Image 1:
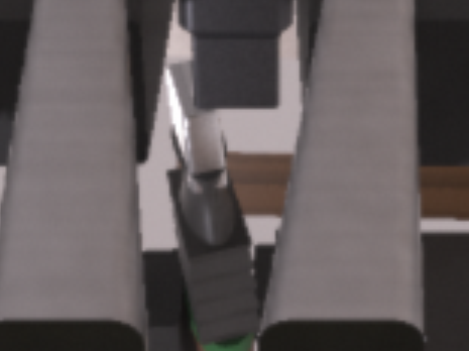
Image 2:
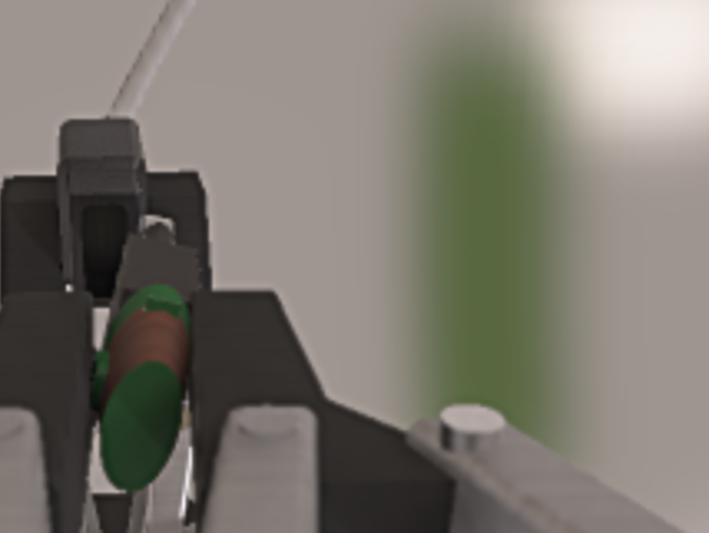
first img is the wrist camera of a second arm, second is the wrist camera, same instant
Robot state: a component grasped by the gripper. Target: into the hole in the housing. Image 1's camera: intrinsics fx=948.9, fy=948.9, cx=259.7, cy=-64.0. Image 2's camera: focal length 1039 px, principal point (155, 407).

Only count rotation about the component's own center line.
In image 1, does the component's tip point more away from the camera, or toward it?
toward
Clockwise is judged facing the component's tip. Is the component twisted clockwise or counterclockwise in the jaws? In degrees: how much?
14 deg counterclockwise
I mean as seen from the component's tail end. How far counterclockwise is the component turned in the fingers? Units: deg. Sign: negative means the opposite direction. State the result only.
-14
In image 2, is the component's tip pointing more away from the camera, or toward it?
away
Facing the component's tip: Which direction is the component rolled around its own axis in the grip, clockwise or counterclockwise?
counterclockwise
